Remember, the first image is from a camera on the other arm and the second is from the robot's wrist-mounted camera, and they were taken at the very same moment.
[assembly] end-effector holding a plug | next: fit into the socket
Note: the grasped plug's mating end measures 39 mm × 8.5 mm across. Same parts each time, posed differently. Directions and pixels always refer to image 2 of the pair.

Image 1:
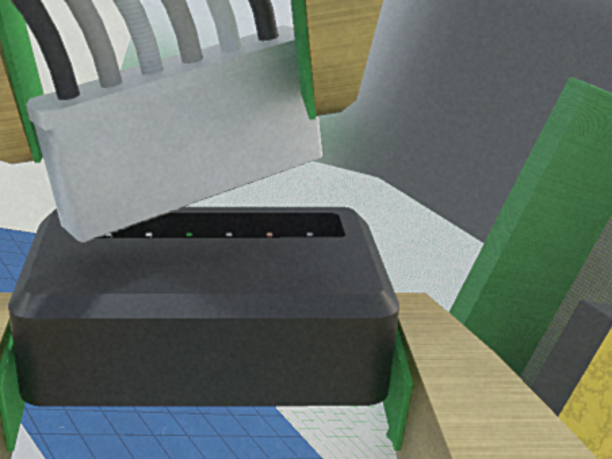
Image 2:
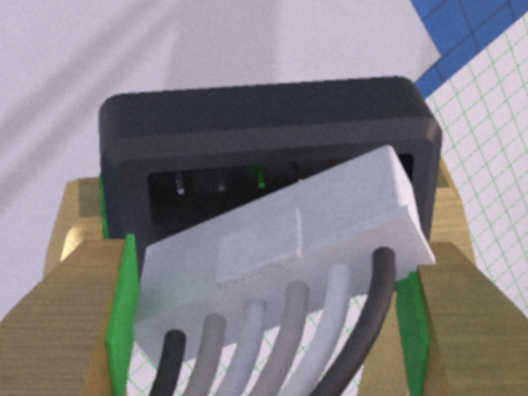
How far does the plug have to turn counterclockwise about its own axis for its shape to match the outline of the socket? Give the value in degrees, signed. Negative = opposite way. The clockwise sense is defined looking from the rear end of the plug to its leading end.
-27

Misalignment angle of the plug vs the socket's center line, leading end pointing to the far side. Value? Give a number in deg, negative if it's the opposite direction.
2

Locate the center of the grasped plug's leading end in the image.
(276, 218)

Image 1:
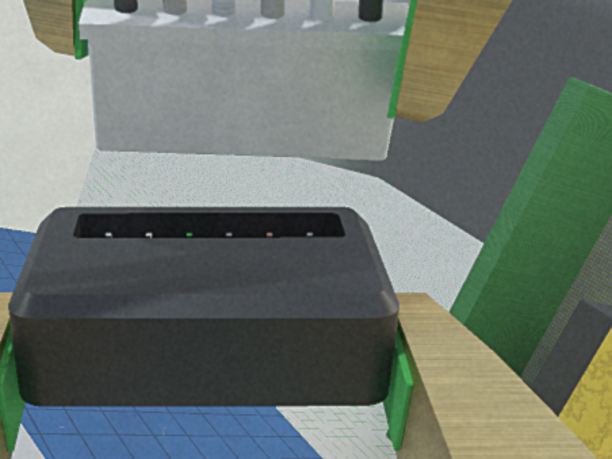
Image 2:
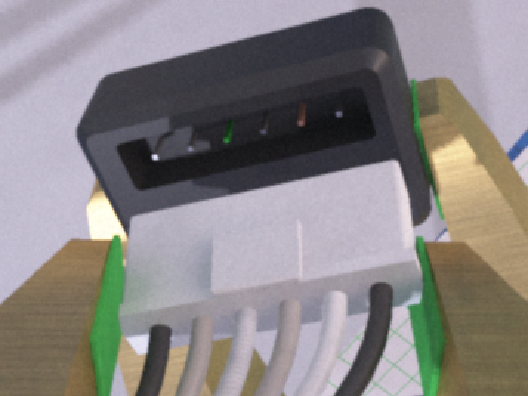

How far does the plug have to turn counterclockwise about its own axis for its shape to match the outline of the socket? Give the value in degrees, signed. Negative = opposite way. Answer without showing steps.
1

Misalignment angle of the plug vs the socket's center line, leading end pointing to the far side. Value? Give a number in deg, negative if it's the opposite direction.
-11

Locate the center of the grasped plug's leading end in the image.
(268, 207)

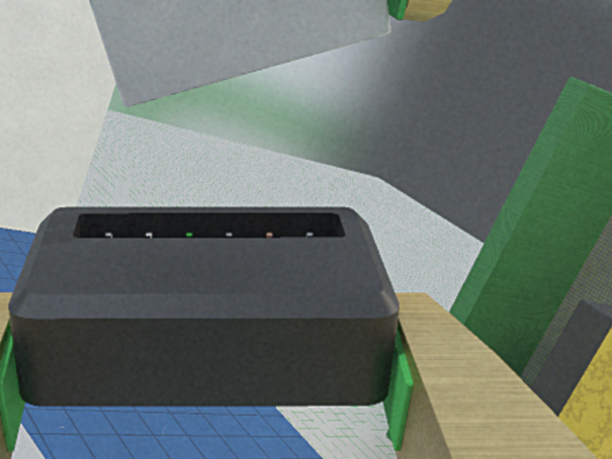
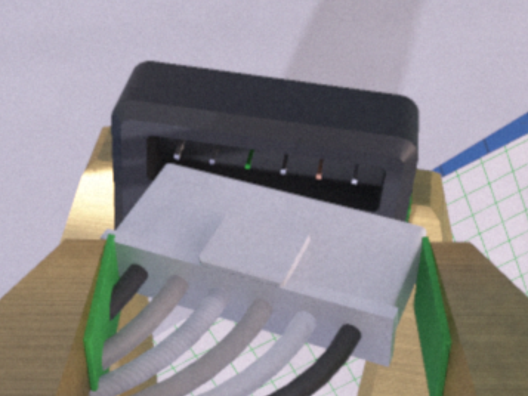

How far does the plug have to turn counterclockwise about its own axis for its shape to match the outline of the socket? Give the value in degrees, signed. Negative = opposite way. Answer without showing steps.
-4

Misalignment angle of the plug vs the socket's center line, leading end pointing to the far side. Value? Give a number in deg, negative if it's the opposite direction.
-7

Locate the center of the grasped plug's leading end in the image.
(291, 215)

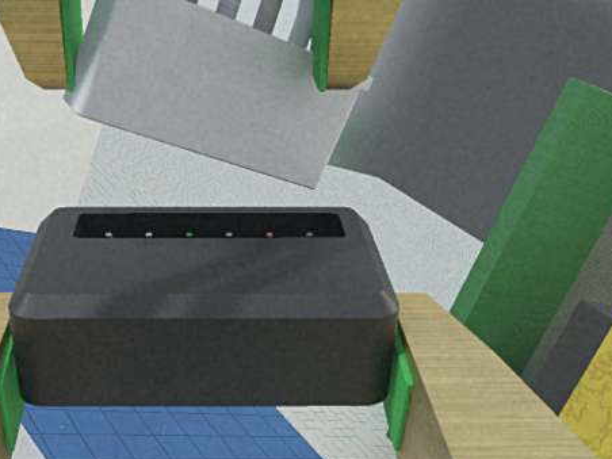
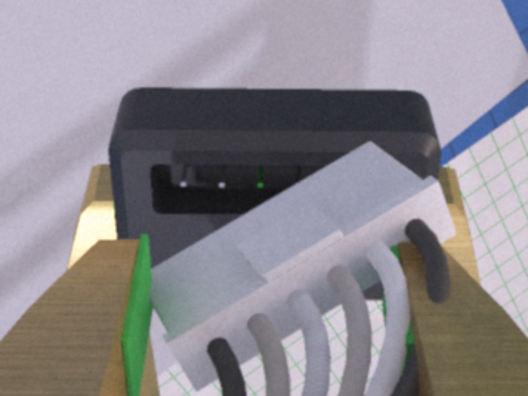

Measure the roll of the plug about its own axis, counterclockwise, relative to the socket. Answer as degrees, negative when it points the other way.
22

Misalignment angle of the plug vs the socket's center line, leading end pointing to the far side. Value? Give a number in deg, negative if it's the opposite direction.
9

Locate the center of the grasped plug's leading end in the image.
(266, 229)
